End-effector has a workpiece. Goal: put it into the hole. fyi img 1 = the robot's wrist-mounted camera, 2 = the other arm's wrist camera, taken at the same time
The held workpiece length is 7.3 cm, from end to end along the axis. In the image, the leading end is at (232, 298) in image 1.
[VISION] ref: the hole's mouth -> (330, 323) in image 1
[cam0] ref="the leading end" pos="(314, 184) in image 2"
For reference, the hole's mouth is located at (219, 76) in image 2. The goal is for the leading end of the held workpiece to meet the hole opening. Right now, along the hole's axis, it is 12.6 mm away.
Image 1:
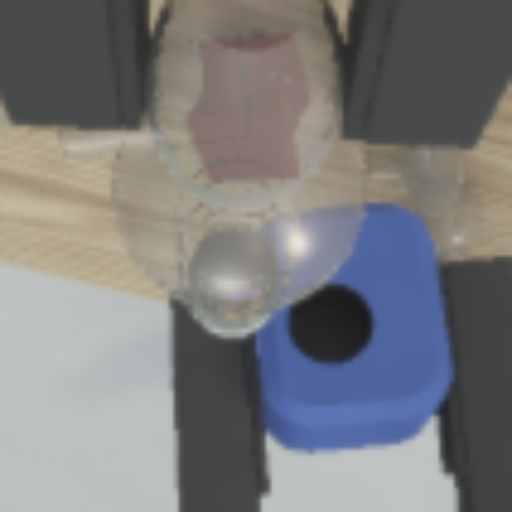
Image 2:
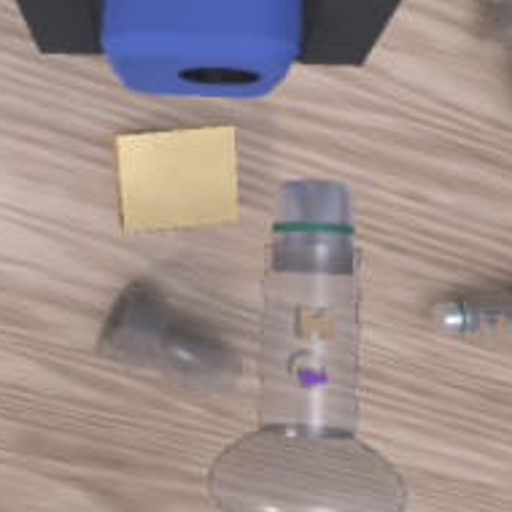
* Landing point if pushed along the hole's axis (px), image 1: (230, 332)
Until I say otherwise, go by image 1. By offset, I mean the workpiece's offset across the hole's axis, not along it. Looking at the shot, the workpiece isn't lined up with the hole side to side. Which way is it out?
Left
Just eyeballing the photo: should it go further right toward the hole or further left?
It should go further right.
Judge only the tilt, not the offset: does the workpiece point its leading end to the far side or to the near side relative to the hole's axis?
Far side
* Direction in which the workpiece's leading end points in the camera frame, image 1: [0.04, 0.21, 0.98]
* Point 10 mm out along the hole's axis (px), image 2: (215, 157)
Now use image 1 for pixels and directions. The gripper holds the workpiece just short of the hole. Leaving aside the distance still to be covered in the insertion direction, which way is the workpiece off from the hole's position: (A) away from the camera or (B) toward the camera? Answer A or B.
B
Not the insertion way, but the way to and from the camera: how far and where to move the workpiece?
3.1 mm farther from the camera
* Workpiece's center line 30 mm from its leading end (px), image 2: (306, 436)
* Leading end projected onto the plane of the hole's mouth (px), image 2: (319, 81)
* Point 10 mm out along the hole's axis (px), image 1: (337, 296)
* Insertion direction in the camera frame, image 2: [0.06, -1.00, 0.05]
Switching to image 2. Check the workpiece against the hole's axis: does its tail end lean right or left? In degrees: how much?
Right, 1°
